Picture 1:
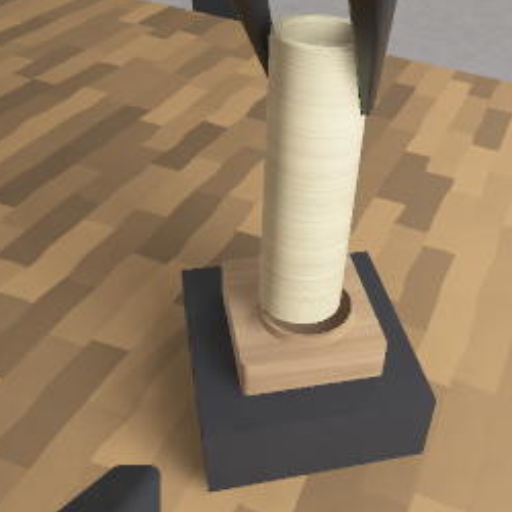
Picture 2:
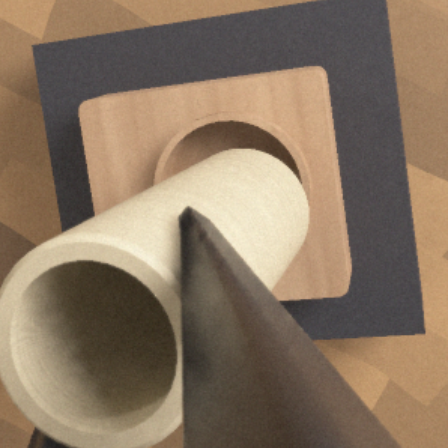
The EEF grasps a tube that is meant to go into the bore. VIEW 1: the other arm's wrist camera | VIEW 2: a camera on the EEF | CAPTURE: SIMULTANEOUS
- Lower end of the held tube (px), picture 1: [299, 296]
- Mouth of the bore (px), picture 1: [307, 303]
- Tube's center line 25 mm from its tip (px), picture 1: [303, 254]
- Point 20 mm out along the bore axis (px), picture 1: [309, 272]
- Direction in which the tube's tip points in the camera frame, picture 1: [-0.11, 0.78, 0.61]
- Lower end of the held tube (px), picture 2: [243, 213]
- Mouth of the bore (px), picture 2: [230, 191]
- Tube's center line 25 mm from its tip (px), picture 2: [224, 229]
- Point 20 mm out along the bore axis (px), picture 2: [218, 205]
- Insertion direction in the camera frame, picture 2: [0.27, -0.15, 0.95]
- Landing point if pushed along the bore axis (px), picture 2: [247, 206]
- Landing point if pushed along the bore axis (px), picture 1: [299, 310]
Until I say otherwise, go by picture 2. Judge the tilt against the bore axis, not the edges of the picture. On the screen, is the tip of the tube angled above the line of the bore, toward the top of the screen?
No
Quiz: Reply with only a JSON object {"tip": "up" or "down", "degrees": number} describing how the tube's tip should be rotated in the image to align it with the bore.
{"tip": "up", "degrees": 2}
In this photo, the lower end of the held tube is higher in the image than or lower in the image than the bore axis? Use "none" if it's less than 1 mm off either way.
Lower
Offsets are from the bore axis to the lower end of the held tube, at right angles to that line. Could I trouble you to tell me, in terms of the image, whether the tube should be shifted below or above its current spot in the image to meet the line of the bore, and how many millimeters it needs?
Above, 4.4 mm
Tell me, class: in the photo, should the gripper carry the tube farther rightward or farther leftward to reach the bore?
It should carry it farther leftward.
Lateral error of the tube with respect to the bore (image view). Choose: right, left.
Right
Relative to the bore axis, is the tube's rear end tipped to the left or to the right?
Left
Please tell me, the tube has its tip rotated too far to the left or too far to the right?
Too far to the right.
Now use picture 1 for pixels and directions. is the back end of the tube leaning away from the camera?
yes
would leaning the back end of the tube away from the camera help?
no
